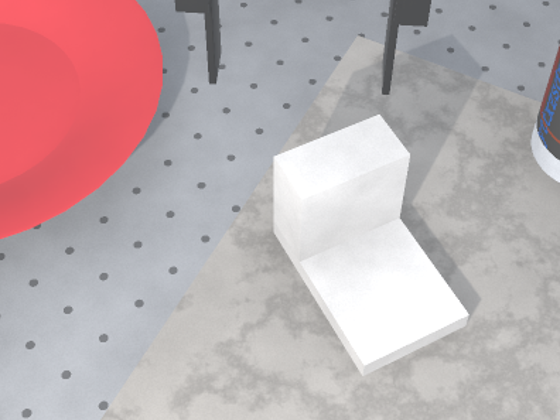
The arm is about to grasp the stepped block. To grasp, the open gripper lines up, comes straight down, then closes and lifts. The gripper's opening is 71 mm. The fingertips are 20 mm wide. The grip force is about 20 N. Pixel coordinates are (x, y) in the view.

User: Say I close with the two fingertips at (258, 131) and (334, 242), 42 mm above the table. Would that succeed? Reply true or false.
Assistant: true
